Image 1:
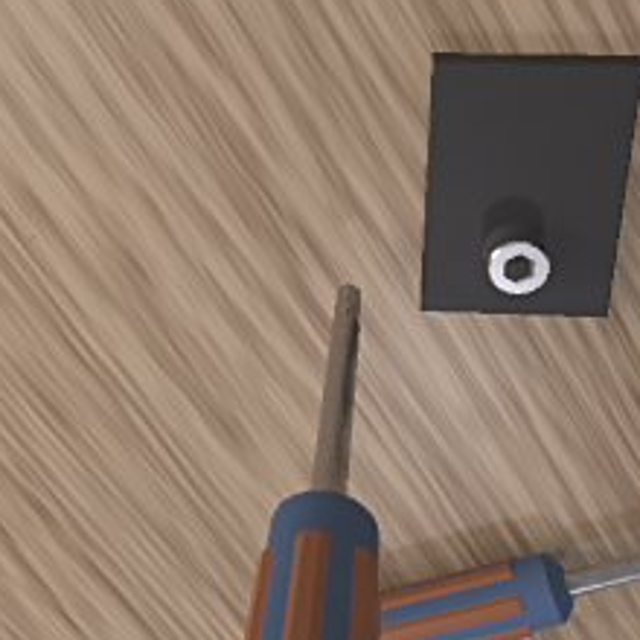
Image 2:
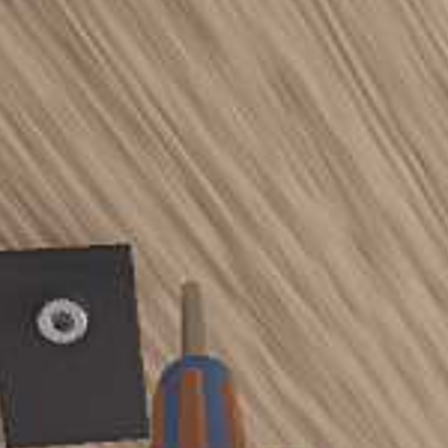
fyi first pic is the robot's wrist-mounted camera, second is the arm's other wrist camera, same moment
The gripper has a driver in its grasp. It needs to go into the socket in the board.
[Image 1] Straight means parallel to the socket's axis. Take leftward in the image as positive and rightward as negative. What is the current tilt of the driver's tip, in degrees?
-2°
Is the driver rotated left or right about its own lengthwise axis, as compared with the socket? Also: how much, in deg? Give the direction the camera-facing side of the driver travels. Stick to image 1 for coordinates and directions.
Hard to tell from this view: probably between 11 deg left and 17 deg right. I'd look again from closer, or from another side.
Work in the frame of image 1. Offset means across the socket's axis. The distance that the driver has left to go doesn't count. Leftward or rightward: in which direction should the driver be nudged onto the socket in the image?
Rightward
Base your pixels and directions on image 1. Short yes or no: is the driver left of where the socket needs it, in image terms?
Yes
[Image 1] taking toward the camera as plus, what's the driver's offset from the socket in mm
-1.8 mm
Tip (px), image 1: (349, 293)
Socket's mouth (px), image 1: (519, 269)
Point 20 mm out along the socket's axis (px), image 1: (538, 337)
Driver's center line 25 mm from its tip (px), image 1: (339, 383)
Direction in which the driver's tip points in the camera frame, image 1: [0.12, -0.40, 0.91]
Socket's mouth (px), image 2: (61, 322)
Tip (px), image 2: (190, 289)
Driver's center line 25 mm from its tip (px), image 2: (193, 329)
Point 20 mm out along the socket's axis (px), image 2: (47, 358)
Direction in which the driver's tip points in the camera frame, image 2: [-0.18, -0.33, 0.93]
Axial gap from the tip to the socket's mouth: 0.2 mm
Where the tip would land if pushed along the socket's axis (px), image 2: (190, 289)
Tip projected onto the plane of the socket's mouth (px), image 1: (349, 293)
